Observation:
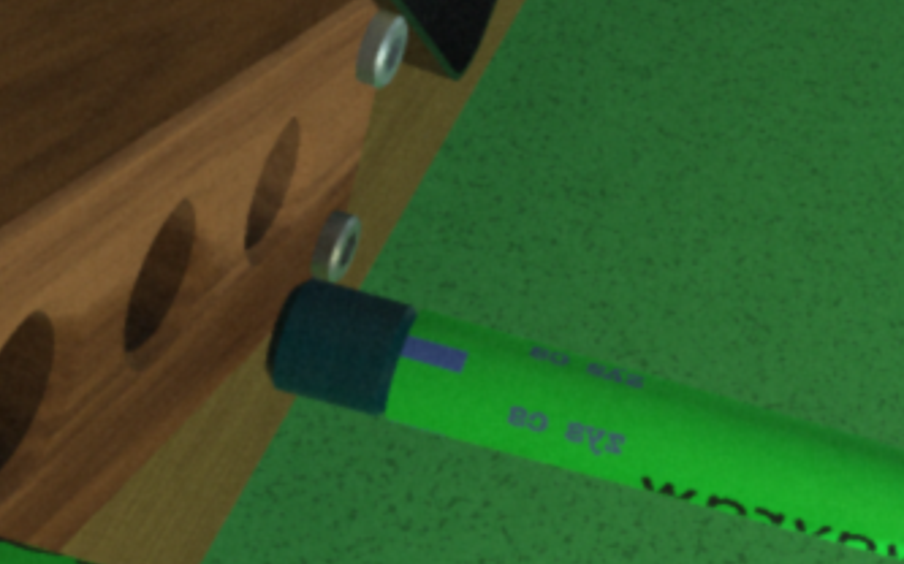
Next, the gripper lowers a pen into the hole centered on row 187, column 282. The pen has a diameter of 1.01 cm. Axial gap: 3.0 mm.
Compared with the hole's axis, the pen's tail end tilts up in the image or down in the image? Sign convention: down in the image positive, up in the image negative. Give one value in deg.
-2
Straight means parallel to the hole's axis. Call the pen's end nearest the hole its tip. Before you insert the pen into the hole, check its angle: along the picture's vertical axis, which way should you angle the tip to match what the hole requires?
Up
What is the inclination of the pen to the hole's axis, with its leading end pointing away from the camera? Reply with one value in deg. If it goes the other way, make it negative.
-2
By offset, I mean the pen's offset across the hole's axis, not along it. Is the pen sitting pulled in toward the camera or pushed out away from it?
Pushed out away from the camera, 4 mm.
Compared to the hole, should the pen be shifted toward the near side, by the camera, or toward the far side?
Toward the near side, 4 mm.
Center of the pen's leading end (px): [283, 329]
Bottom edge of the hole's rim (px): [257, 253]
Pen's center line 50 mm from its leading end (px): [848, 488]
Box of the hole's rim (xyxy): [250, 120, 312, 253]
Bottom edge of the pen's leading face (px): [268, 375]
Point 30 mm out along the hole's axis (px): [637, 305]
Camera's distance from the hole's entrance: 15.1 cm
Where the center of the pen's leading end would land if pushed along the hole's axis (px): [247, 318]
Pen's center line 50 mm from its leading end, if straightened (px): [845, 507]
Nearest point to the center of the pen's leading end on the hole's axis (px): [319, 199]
